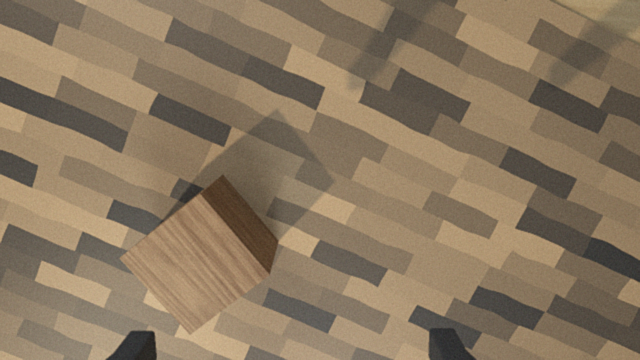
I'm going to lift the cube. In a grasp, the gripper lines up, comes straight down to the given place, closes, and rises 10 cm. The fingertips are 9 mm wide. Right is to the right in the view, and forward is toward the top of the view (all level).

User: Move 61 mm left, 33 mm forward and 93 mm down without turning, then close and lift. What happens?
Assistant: It slips out as the fingers close.

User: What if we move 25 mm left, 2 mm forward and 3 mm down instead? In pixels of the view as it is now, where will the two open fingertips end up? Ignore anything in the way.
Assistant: (89, 335) and (356, 333)

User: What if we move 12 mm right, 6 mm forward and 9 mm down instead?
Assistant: (197, 315) and (455, 313)
